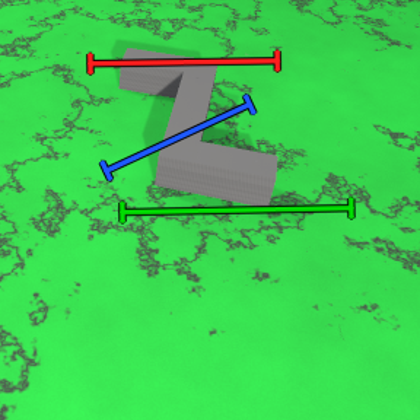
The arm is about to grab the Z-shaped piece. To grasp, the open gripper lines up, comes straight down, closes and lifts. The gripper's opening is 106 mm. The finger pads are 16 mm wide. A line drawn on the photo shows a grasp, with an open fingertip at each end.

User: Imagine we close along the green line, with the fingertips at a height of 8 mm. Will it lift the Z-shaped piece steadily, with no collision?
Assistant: No
